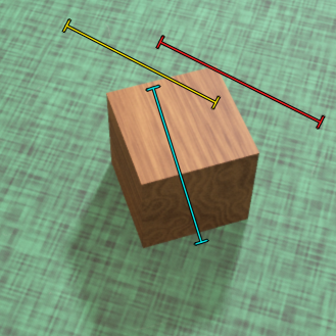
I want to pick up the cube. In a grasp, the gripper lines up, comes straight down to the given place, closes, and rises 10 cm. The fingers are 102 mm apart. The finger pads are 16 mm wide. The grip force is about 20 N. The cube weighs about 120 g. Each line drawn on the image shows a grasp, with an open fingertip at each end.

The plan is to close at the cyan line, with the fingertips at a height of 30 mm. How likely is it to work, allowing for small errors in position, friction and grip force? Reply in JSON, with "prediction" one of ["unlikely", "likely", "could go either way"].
{"prediction": "likely"}
